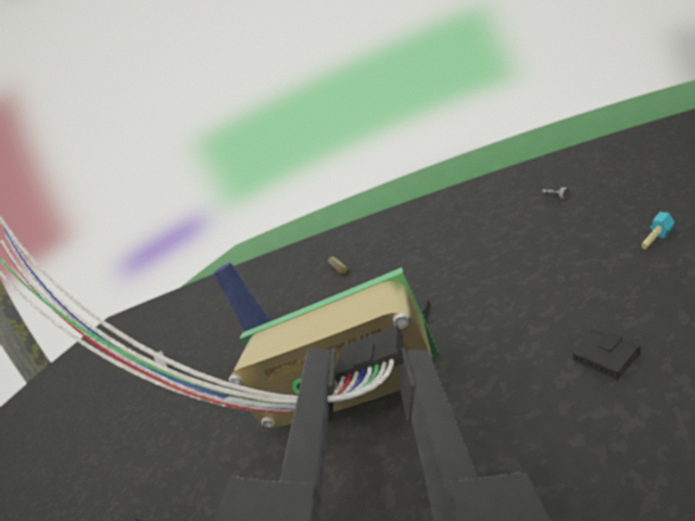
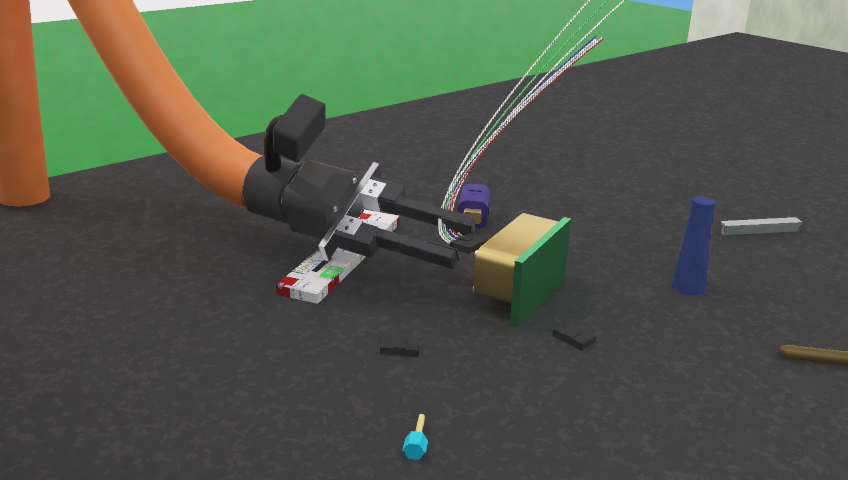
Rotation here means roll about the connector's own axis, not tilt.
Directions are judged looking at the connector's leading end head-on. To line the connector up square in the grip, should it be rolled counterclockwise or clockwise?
counterclockwise
